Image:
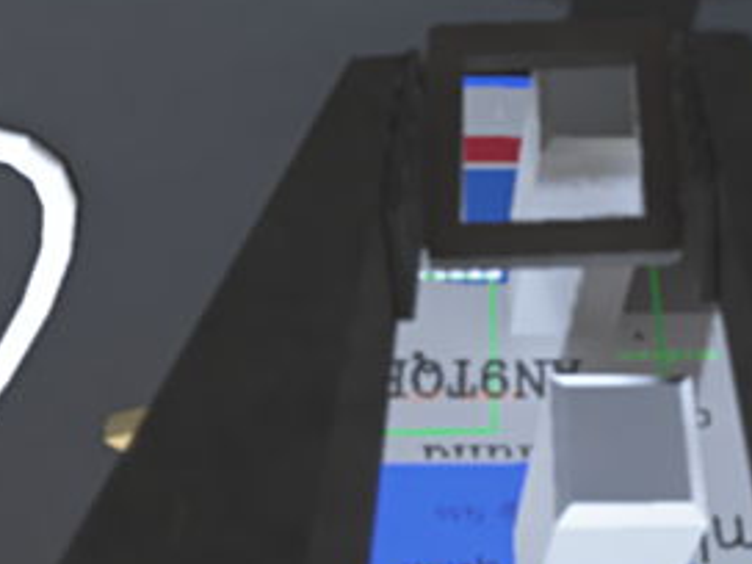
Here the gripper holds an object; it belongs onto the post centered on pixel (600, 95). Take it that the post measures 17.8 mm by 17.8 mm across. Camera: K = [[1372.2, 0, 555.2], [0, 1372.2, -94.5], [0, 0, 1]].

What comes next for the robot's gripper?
Swing the object's tail end 4° to the right and 12° away from the viewer, pivoting on its leading end. Move the object 5 mm to the right and 27 mm away from the viewer. Then slide it straight on.
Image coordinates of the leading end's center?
(550, 148)
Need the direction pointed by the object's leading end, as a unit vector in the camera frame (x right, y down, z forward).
[0.00, 0.51, 0.86]
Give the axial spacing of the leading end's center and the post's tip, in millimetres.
26 mm
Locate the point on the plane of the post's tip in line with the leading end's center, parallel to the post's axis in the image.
(531, 256)
